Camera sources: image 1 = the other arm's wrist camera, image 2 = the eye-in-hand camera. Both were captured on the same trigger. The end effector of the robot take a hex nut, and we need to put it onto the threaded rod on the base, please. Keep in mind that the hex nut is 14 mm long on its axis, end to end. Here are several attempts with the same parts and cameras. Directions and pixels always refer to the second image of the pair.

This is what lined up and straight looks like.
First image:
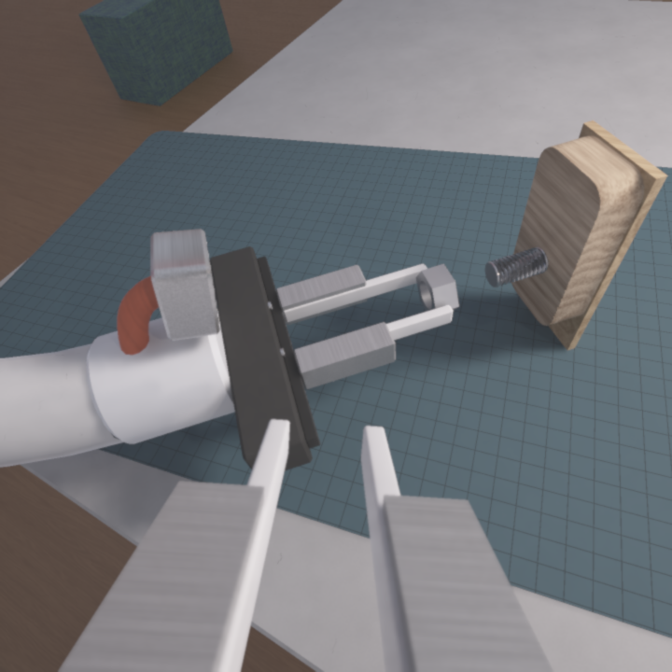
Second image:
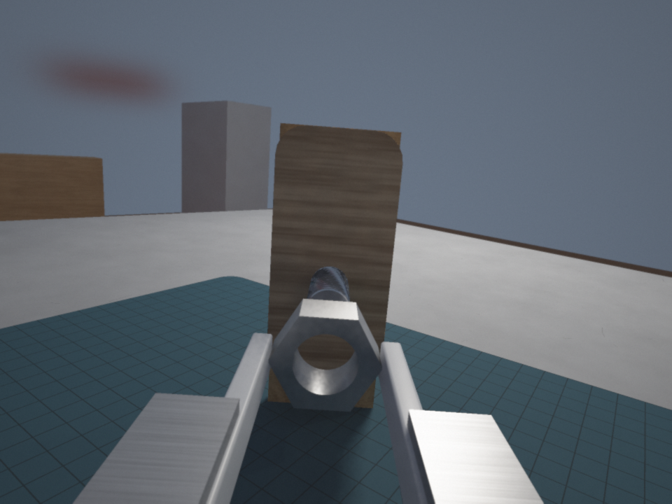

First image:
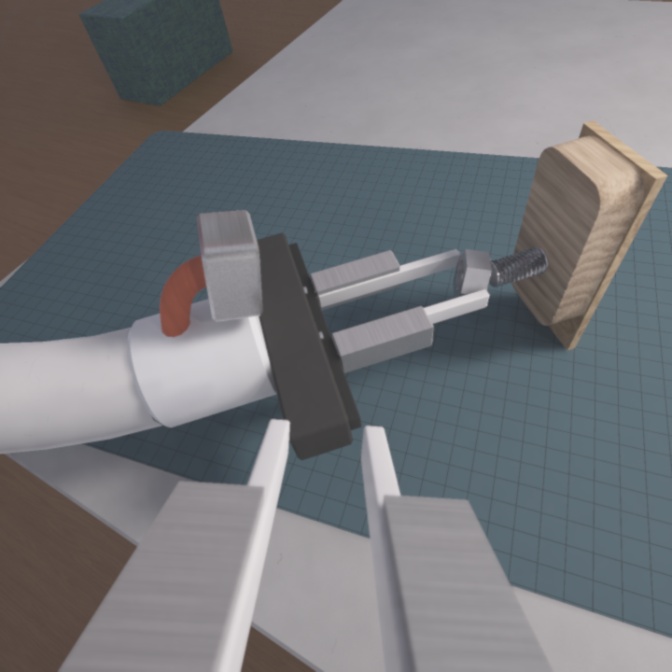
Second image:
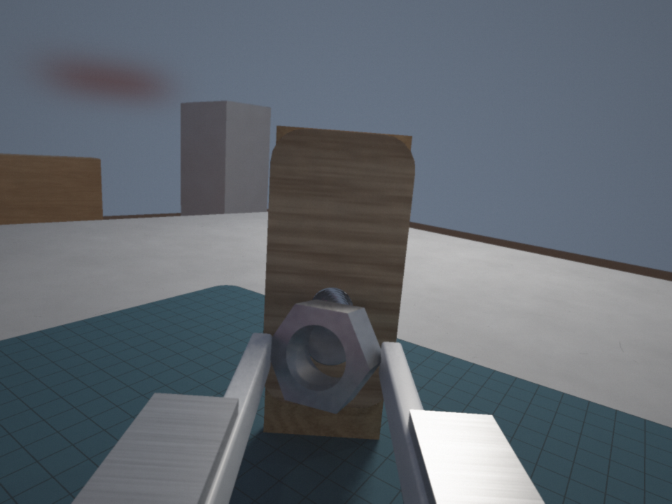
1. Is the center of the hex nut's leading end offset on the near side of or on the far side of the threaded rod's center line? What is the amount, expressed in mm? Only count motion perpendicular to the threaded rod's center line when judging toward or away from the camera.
near side, 1.0 mm
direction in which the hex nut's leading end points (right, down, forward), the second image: [0.37, 0.01, 0.93]

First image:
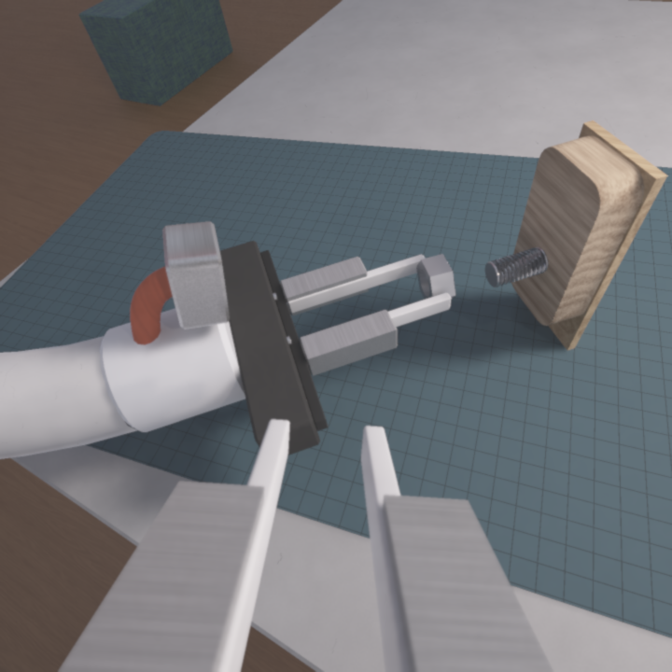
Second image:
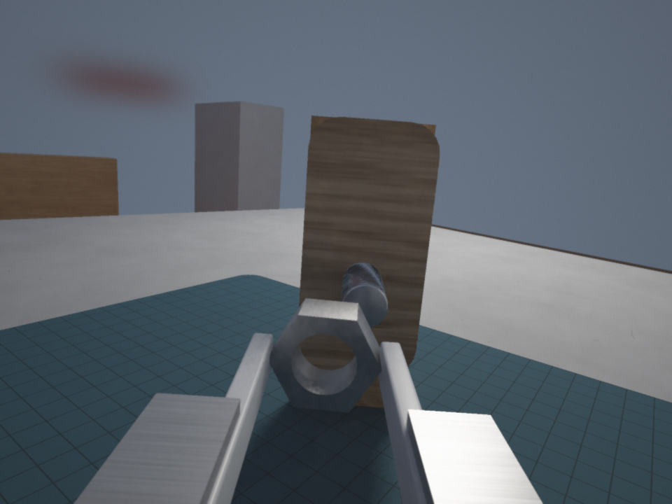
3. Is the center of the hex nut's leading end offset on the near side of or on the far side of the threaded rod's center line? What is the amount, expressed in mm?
far side, 2.8 mm
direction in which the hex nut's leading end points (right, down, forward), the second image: [0.07, -0.21, 0.97]

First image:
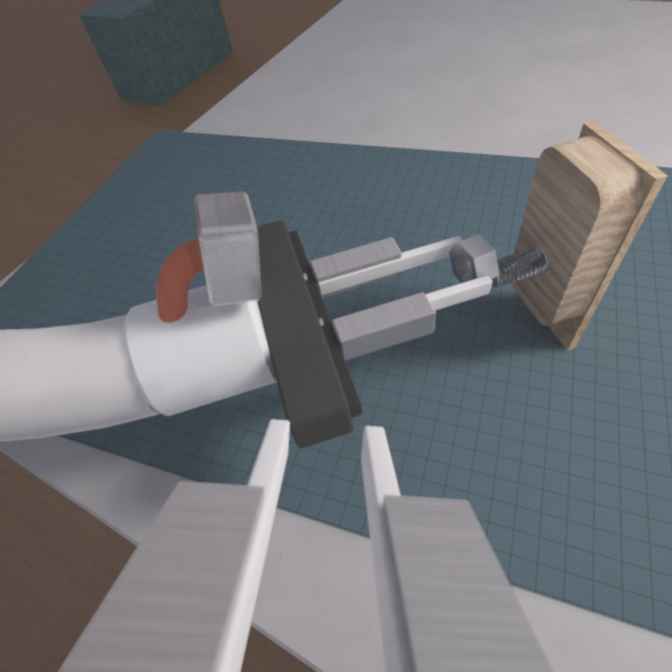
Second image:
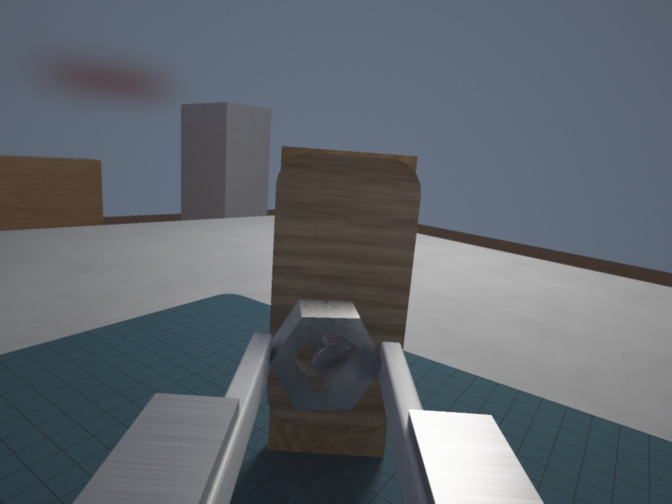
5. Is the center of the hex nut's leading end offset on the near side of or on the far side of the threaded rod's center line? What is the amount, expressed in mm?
near side, 9.9 mm
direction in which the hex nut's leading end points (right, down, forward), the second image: [-0.13, -0.22, 0.97]

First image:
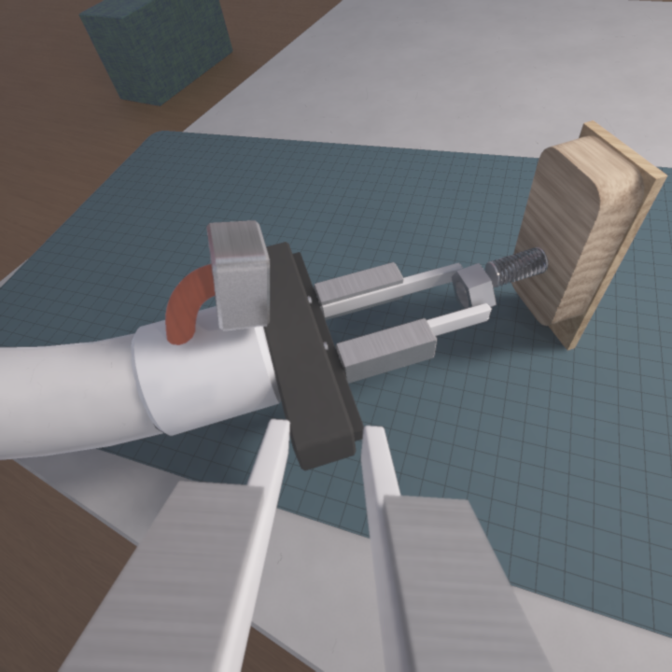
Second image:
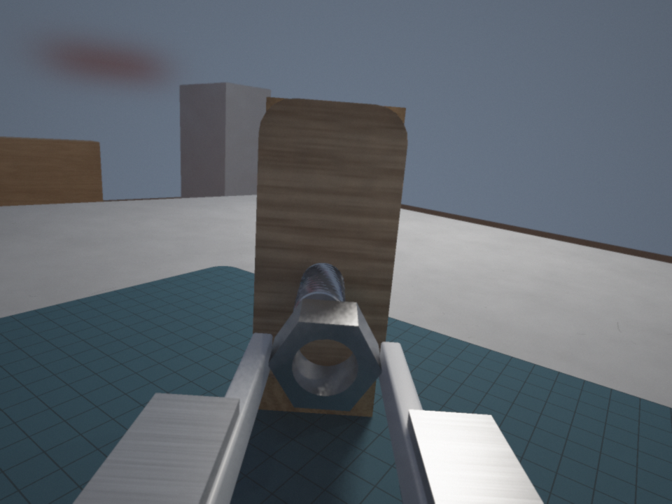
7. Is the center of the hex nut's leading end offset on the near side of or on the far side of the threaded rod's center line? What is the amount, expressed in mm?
far side, 5.0 mm
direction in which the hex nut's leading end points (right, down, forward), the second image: [0.01, -0.33, 0.94]

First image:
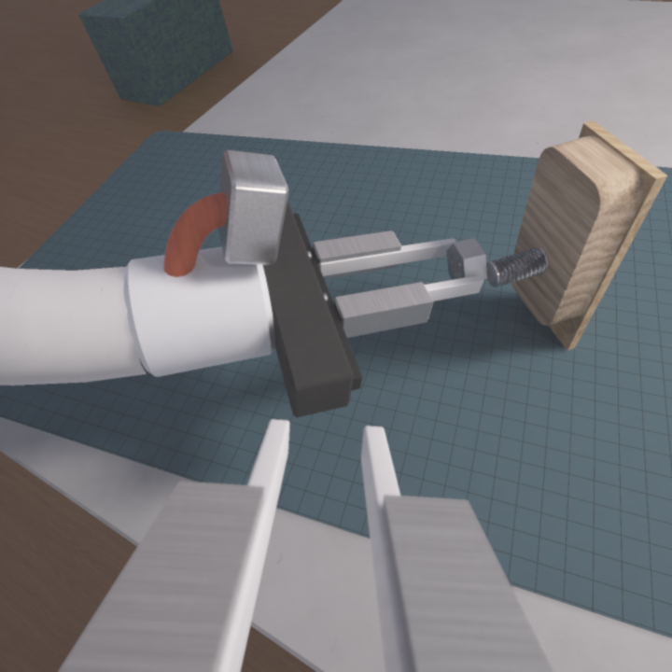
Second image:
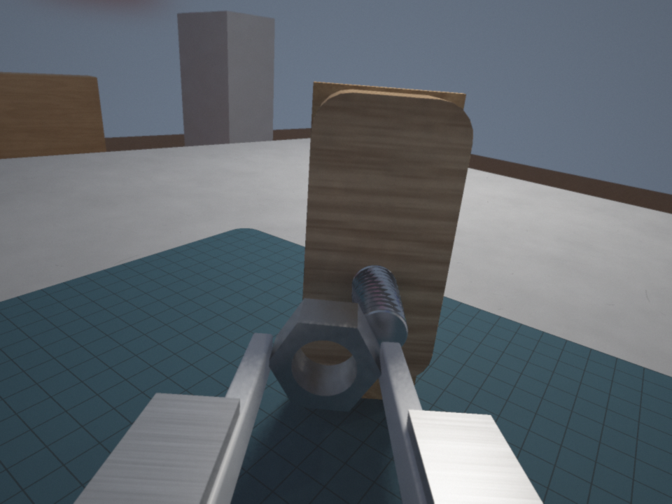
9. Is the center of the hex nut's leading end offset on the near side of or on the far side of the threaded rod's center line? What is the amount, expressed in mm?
far side, 0.8 mm
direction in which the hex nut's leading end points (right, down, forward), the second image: [0.06, -0.35, 0.93]
